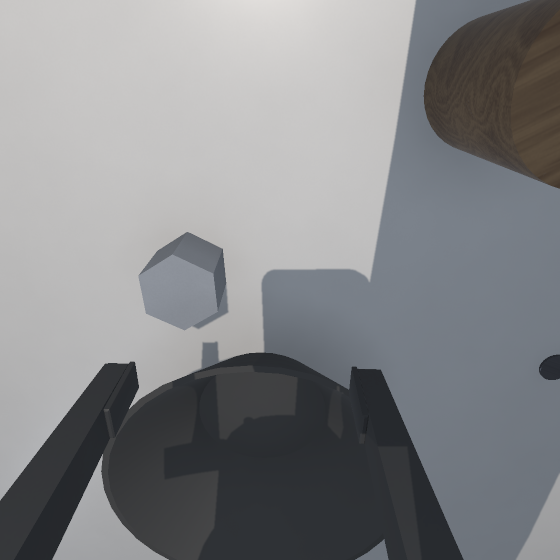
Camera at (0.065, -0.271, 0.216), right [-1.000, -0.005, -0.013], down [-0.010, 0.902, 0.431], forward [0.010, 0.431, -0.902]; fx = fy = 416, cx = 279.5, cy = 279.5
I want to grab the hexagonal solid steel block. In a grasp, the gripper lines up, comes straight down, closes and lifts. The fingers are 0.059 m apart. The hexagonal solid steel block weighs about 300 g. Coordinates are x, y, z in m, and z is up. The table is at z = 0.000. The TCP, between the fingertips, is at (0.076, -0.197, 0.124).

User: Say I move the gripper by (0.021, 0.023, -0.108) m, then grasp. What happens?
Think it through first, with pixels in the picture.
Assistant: Open fingertips: (169, 280) and (279, 283)
Their height above the table: 0.015 m
Way in: a finger hits the hexagonal solid steel block at (161, 303).
Answer: A finger hits the hexagonal solid steel block on the way in.

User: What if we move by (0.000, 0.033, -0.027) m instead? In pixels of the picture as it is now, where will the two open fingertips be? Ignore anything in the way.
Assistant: (173, 399) and (332, 403)

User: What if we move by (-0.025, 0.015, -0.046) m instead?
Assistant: (243, 332) and (393, 335)

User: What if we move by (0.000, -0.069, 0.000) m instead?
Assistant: (89, 104) and (376, 110)

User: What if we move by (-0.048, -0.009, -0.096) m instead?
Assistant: (299, 232) and (423, 235)
